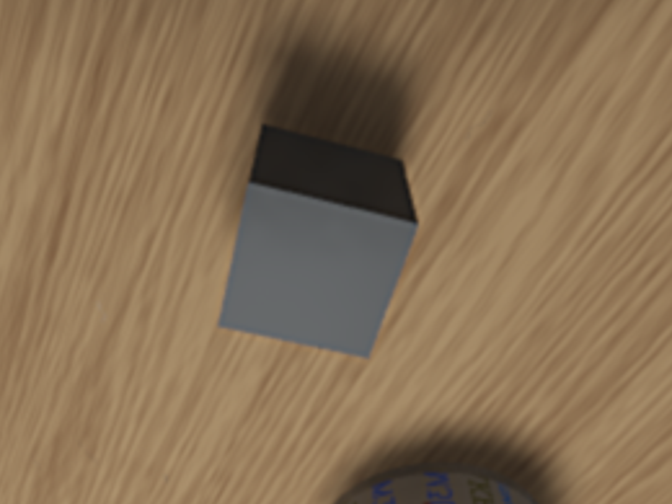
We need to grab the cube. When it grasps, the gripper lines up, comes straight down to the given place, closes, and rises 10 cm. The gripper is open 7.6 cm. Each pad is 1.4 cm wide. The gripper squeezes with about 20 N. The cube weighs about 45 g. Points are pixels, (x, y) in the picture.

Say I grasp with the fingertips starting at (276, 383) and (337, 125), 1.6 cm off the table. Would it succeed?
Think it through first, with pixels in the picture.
Way in: clear.
The fingers overlap it by 2.0 cm from their tips.
Width at the pads: 3.6 cm
Once gripped, the pads press on it head-on.
Weight: about 45 g
Center of mass: (314, 239), 0.1 cm horizontally from the middle of where it's gripped
The pads can hold that.
Answer: Yes.
